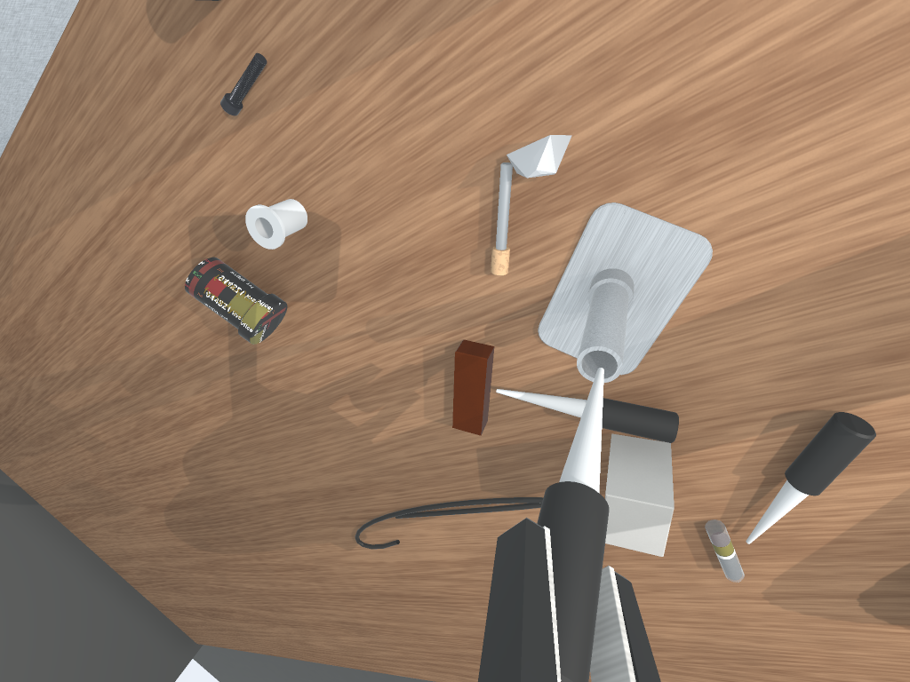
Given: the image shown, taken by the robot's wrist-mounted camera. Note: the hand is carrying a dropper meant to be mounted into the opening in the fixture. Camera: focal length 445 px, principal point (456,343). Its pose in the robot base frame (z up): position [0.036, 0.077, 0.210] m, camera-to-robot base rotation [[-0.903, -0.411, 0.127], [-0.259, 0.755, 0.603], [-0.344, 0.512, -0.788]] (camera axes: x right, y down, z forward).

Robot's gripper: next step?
Swing the dropper's back end 5 degrees closer to the camera, pivoting on its tip. Shift the dropper 0.0008 m left and 0.0009 m farther from the camera. Then push it straight in.

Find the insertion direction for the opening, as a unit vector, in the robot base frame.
[0.00, 0.00, -1.00]

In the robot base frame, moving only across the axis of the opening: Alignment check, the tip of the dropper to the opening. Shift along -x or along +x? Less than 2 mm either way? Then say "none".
none

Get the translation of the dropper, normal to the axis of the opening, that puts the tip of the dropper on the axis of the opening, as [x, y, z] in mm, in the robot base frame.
[0.5, 1.1, 0.0]
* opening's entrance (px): (599,365)
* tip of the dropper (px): (600,370)
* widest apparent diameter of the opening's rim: 36 px
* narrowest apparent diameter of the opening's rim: 28 px
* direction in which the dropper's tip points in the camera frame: [0.35, -0.58, 0.74]
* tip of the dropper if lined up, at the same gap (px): (598,371)
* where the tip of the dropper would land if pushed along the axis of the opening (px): (601,363)
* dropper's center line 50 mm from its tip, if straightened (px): (584,475)
